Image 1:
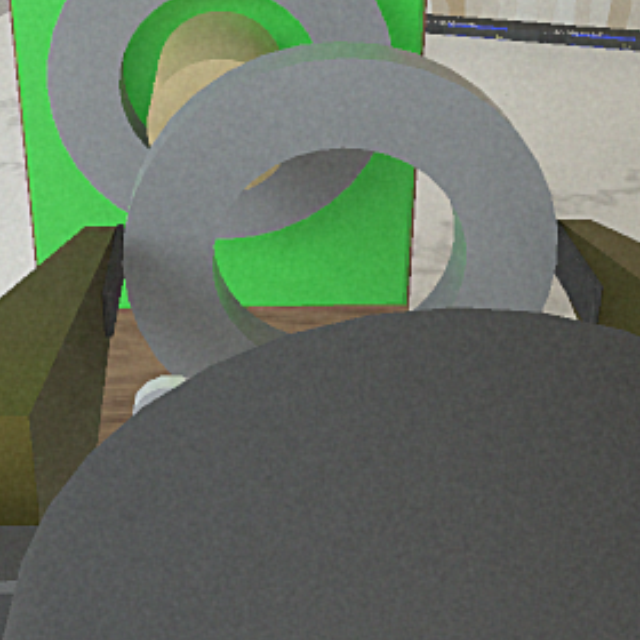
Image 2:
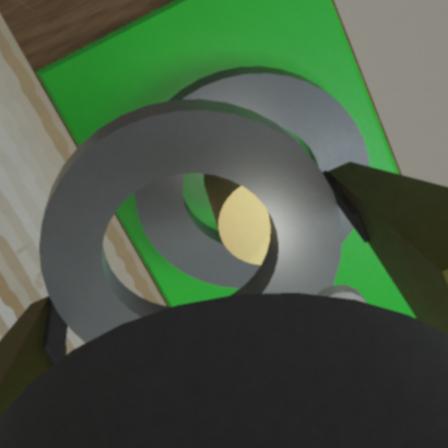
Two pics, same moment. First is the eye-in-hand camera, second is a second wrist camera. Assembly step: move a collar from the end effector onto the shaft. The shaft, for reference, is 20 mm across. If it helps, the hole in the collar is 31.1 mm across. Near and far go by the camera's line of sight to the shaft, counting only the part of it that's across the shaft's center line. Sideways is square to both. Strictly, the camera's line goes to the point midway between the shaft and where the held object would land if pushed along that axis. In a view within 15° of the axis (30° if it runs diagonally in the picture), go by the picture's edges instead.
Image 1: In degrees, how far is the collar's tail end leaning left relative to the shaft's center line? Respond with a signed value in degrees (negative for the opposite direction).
0
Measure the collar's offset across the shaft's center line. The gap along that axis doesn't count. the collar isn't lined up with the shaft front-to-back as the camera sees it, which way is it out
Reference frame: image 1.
back, away from the camera
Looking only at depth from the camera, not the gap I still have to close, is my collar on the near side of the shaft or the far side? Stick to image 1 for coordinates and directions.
It's on the far side.
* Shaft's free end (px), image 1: (220,128)
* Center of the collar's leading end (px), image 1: (333,237)
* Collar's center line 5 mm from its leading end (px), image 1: (337,257)
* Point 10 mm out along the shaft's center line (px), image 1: (219,158)
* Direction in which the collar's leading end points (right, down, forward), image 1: [0.01, -0.36, 0.93]
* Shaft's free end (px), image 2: (267,222)
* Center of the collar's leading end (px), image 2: (186,236)
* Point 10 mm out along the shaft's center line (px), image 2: (279,246)
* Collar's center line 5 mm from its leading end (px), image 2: (189,249)
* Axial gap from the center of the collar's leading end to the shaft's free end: 12 mm
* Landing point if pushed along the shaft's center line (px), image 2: (180,209)
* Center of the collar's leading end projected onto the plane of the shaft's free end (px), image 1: (324,197)
